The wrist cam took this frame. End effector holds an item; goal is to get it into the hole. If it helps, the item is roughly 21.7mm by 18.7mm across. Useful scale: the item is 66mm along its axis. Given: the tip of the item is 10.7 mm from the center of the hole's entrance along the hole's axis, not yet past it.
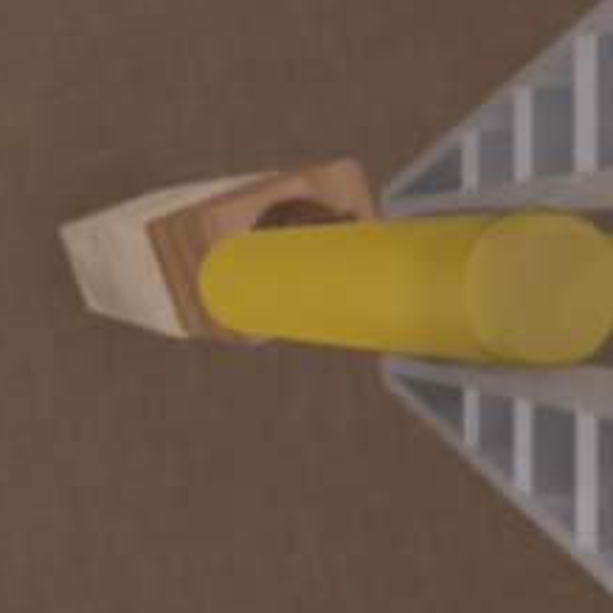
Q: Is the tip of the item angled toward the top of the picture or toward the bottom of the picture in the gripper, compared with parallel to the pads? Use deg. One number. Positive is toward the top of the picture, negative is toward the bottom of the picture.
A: 0

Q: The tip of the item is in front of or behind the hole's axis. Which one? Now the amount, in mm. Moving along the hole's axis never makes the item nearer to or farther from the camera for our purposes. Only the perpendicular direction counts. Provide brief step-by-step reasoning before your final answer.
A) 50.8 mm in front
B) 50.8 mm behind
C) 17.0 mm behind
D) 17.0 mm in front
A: Tip at (246, 282), hole at (301, 251)
Gap along the axis ≈ 10.7 mm
Pushed straight in, it lands at (218, 281)
Its miss has a component of 84.0 px toward the viewer
Scale that way ≈ 4.94 px/mm
Offset = 84.0 / 4.94 = 17.0 mm
Answer: D
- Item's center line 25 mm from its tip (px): (328, 283)
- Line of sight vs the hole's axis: 31°
